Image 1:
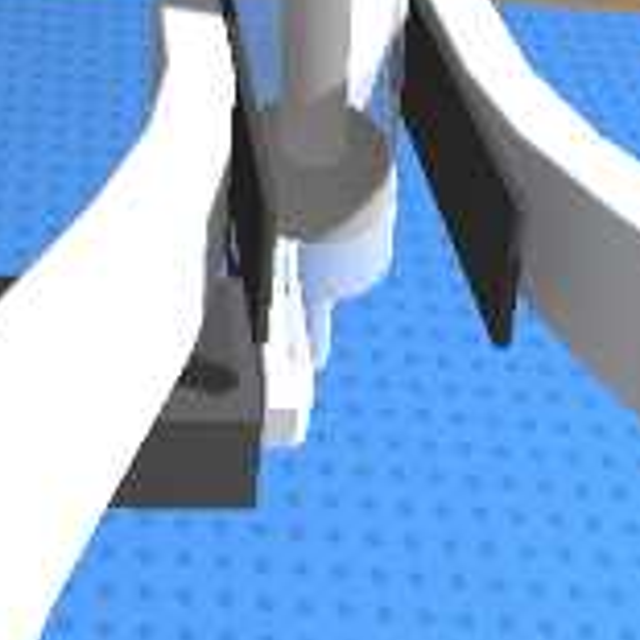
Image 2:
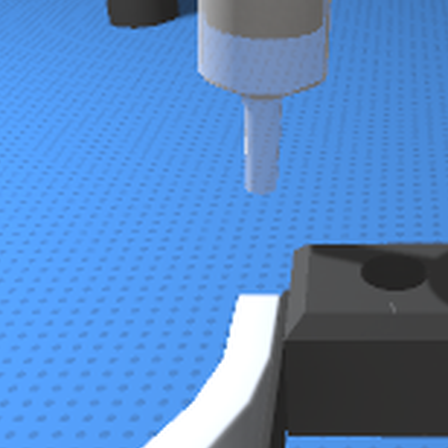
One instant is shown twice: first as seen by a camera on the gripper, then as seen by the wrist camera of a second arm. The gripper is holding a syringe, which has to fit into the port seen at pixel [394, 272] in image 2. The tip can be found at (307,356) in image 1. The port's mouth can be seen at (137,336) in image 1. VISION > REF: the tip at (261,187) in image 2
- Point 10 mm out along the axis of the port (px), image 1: (139,272)
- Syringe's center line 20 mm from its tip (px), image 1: (310,214)
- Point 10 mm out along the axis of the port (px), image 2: (395,203)
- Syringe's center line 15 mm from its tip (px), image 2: (263,82)
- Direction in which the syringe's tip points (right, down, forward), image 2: [-0.05, 0.89, 0.45]
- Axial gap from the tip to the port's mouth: 8 mm
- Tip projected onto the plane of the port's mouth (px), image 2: (263,236)
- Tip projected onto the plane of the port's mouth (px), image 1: (301,405)

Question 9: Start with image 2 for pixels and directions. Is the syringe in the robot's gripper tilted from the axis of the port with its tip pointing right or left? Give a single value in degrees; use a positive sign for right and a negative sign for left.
-4

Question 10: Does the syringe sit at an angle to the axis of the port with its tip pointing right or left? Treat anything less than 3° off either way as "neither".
Left

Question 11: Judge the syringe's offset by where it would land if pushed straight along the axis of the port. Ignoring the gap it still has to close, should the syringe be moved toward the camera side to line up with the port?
Yes

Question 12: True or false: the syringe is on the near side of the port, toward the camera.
False

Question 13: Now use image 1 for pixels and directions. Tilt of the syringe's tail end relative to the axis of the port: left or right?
Left

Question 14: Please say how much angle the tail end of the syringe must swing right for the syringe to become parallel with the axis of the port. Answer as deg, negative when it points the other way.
4

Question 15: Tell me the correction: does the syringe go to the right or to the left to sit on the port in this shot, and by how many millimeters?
To the left, 19 millimeters

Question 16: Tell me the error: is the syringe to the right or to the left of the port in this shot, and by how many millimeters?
To the right, 19 millimeters
